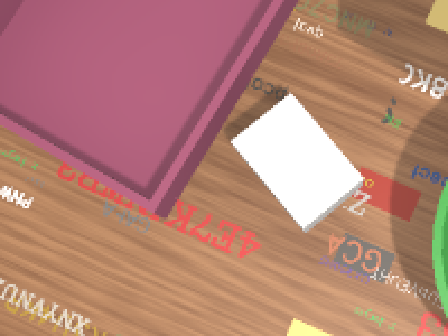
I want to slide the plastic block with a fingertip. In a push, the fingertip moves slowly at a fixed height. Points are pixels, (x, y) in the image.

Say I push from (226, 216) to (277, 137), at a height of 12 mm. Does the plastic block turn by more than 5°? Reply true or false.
true
